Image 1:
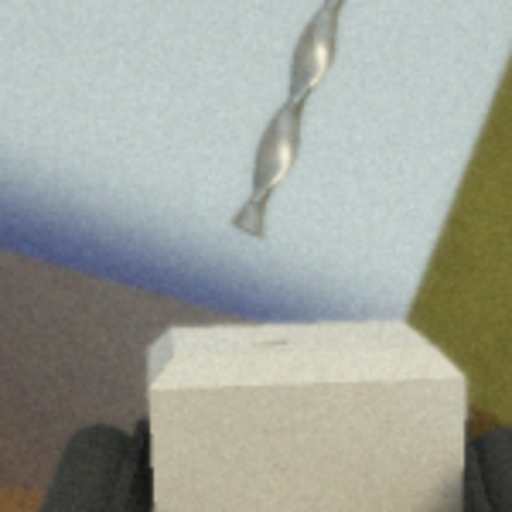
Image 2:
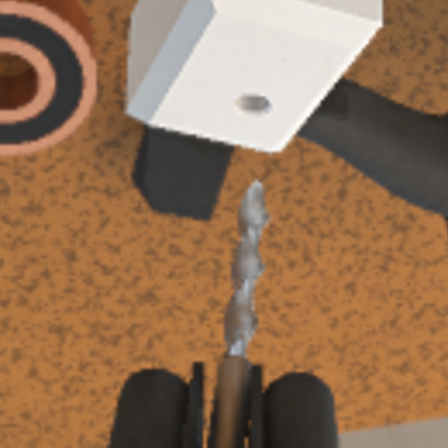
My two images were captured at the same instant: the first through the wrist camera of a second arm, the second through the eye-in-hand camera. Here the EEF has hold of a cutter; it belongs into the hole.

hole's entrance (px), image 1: (266,341)
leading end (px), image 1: (246,230)
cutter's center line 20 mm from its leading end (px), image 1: (324,28)
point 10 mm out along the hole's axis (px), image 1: (263,235)
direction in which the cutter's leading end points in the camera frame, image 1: [-0.36, 0.93, 0.00]
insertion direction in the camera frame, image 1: [0.01, 0.96, 0.28]
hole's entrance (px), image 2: (251,105)
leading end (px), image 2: (257,194)
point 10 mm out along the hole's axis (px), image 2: (249,180)
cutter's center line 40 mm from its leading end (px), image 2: (228,431)
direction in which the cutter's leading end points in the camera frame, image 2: [0.06, -0.69, 0.72]
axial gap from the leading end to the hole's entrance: 10.6 mm
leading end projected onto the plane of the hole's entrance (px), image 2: (259,115)
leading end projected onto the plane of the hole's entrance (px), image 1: (250,345)

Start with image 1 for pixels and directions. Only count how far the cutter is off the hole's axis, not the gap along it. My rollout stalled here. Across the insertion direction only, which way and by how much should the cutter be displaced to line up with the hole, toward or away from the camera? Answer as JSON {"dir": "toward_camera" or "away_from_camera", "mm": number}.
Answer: {"dir": "away_from_camera", "mm": 1.7}

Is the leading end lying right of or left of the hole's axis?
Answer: left

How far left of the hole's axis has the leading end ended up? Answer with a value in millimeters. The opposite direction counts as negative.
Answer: 1.6

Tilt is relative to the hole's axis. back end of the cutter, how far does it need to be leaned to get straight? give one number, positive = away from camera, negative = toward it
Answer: -15.2°

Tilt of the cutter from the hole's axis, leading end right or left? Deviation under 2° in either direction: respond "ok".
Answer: left

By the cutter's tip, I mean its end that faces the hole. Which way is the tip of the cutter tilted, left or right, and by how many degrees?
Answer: Left, 22.3 degrees
